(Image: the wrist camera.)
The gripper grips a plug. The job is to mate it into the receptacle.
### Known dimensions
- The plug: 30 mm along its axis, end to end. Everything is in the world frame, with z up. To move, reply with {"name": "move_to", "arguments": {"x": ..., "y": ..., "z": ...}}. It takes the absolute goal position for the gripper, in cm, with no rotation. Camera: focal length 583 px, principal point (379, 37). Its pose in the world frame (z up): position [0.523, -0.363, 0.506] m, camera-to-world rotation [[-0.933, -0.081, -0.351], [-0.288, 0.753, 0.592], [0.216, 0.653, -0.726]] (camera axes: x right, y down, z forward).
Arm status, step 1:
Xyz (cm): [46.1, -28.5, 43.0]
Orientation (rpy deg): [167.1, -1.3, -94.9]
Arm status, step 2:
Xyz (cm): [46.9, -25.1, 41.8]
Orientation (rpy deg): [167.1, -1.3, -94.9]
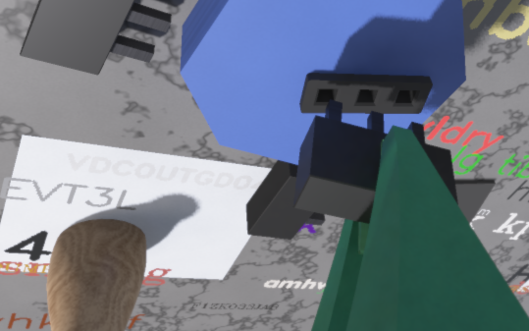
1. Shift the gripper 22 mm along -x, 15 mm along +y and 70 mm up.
{"name": "move_to", "arguments": {"x": 44.7, "y": -23.6, "z": 48.8}}

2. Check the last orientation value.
[167.1, -1.3, -94.9]

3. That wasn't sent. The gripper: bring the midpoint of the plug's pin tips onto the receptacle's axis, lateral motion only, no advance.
{"name": "move_to", "arguments": {"x": 46.9, "y": -24.9, "z": 41.8}}
